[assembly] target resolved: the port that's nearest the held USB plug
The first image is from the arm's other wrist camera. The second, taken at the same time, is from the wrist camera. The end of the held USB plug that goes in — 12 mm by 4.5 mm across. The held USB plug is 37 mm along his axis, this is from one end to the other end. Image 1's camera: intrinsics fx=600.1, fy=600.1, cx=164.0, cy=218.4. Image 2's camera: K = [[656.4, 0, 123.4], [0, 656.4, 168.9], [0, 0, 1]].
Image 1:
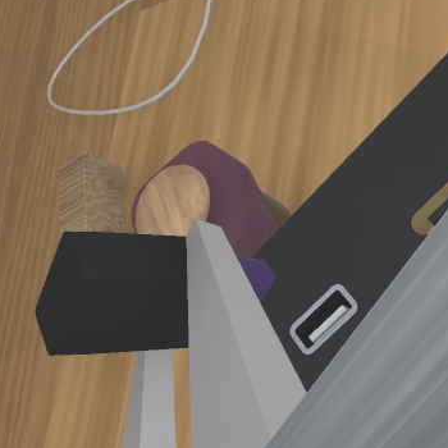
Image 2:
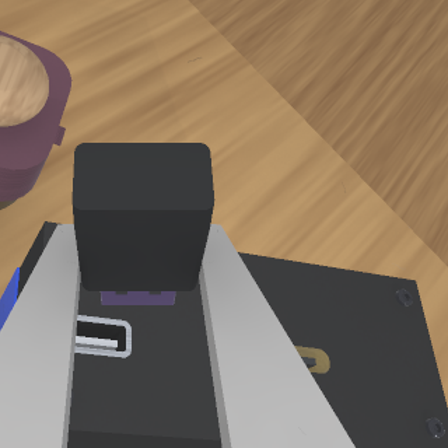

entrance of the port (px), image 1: [322, 319]
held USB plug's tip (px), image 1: [255, 292]
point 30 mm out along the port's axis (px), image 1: [234, 284]
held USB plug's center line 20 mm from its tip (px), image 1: [157, 293]
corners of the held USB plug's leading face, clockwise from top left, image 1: [264, 258], [278, 276], [246, 326], [234, 307]
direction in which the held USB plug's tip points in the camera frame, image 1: [0.85, 0.06, 0.53]
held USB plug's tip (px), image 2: [137, 292]
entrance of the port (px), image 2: [95, 335]
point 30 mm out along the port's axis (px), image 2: [151, 279]
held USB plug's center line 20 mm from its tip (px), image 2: [140, 238]
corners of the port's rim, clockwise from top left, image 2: [64, 319], [126, 326], [126, 352], [63, 345]
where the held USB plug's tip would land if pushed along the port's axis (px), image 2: [95, 335]
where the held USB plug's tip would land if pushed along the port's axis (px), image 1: [322, 319]

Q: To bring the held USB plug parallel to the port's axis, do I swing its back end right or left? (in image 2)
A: right

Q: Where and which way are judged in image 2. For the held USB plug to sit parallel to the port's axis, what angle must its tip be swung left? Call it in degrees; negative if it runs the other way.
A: +19

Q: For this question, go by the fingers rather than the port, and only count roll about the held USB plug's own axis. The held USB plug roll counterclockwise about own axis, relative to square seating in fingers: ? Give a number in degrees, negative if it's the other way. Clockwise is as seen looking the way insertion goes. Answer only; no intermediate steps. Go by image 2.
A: 0

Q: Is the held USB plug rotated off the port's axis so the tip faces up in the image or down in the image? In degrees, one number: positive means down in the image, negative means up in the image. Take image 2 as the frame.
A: +1
